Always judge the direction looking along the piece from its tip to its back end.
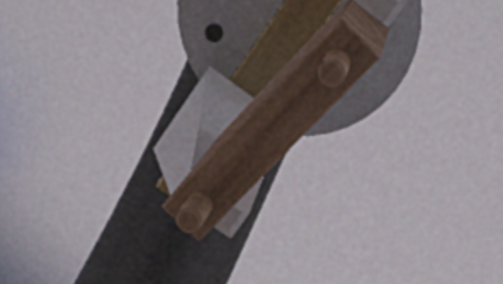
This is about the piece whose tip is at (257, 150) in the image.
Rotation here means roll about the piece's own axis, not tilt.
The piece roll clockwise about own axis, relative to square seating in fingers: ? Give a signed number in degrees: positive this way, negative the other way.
+8
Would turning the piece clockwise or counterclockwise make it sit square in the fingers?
counterclockwise
